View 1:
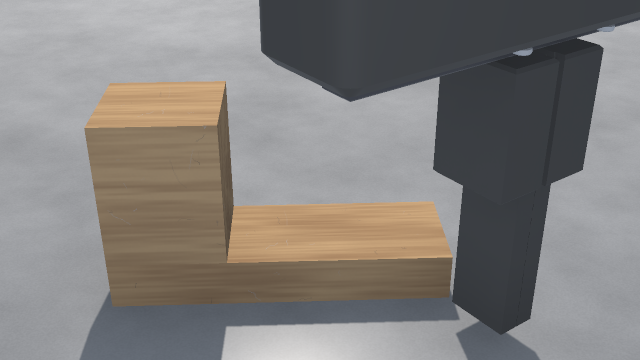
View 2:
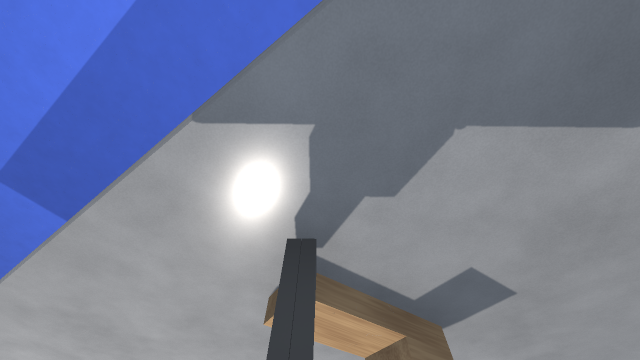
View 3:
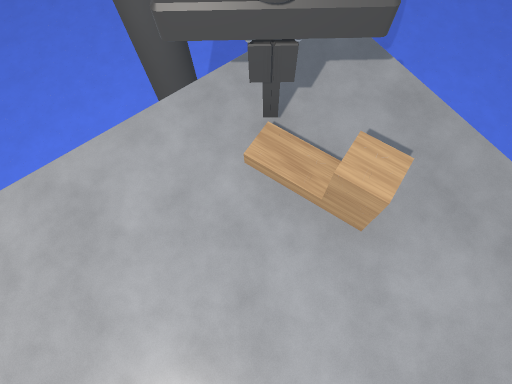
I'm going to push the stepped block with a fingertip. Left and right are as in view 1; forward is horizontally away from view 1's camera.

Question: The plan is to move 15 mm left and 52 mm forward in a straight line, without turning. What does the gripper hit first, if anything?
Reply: The stepped block
